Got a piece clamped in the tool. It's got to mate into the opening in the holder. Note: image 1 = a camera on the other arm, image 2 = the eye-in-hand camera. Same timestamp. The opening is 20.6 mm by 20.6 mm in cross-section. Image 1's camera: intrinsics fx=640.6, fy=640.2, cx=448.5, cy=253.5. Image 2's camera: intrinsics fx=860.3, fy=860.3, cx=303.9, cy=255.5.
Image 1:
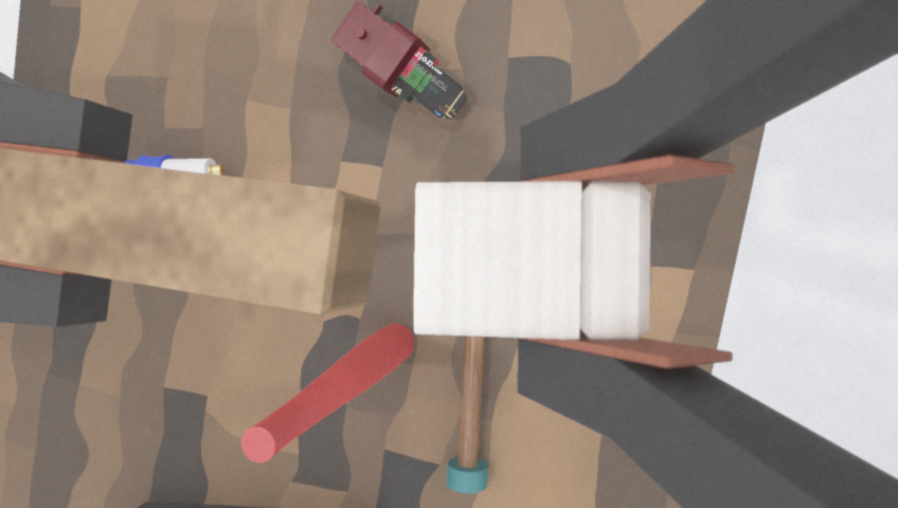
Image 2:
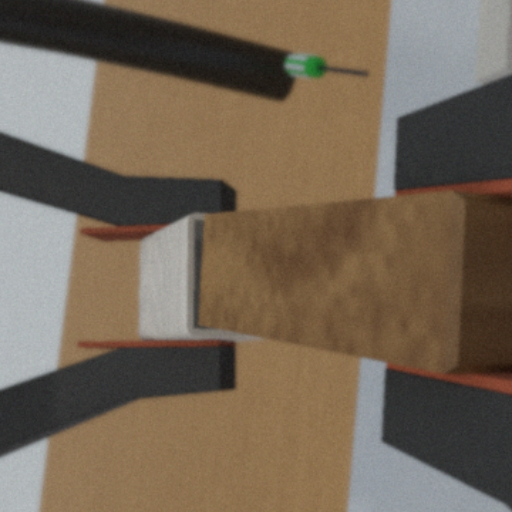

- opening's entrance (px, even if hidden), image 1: [429, 258]
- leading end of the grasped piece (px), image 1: [357, 253]
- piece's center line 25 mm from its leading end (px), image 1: [223, 234]
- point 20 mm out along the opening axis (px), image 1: [317, 256]
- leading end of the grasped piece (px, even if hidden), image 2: [249, 272]
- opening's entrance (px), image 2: [244, 275]
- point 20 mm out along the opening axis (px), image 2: [289, 264]
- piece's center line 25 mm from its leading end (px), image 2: [318, 275]
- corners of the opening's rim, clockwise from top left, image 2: [194, 219], [292, 226], [293, 330], [193, 328]
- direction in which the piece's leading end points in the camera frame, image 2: [-0.49, -0.01, 0.87]
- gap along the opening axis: 11.5 mm
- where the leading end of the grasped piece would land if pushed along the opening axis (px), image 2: [225, 278]
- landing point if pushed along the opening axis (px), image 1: [425, 254]

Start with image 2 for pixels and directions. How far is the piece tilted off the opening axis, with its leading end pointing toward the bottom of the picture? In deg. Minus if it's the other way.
-7.6

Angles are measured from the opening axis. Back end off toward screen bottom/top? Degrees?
Toward screen bottom, 7.6°

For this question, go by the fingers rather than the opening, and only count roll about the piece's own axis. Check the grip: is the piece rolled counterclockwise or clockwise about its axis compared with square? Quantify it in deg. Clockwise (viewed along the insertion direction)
0.0°

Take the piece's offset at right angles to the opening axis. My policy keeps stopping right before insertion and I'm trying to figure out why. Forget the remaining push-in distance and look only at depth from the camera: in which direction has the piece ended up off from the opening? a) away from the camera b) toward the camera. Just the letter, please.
b

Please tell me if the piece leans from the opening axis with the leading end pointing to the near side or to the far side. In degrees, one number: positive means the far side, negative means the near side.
-0.9

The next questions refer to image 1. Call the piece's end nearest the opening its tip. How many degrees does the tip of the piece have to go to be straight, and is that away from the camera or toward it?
3.0°, away from the camera
